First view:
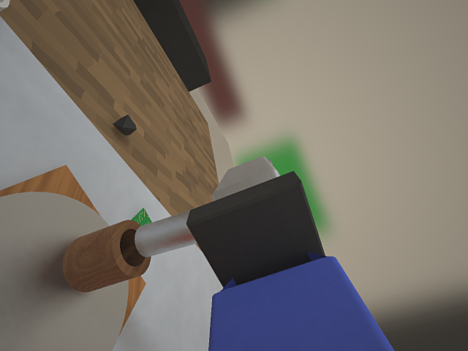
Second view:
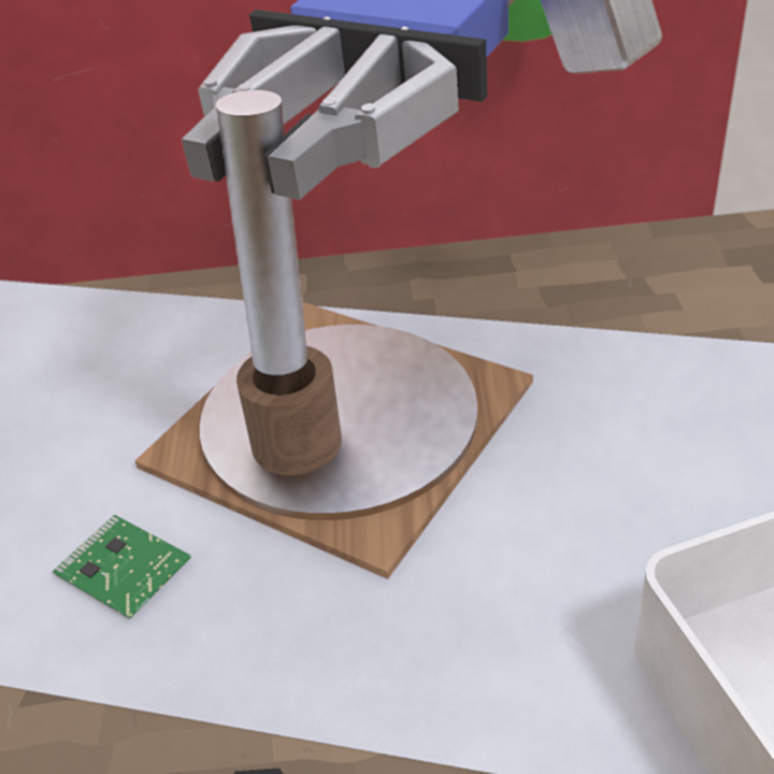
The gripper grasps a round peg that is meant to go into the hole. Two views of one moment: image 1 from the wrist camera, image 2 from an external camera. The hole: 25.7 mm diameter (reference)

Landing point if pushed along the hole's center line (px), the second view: (283, 376)
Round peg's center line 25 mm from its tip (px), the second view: (273, 304)
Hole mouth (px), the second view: (284, 374)
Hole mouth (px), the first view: (133, 247)
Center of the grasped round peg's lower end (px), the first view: (146, 240)
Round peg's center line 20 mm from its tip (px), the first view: (171, 233)
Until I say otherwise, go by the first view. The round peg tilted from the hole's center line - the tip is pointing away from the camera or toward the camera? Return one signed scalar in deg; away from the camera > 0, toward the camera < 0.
4
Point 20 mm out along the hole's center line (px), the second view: (277, 334)
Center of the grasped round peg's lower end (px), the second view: (280, 358)
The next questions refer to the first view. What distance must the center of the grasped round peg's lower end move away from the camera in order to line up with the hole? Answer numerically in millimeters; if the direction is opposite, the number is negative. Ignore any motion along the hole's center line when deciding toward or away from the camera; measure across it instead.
-1.0
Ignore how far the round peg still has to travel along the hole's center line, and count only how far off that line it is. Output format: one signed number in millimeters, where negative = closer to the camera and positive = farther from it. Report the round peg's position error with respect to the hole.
1.0
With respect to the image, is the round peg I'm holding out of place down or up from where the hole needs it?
up
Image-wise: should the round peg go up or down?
Down
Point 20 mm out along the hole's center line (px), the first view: (159, 238)
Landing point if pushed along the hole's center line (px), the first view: (134, 244)
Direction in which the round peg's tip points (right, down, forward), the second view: [0.04, 0.80, 0.60]
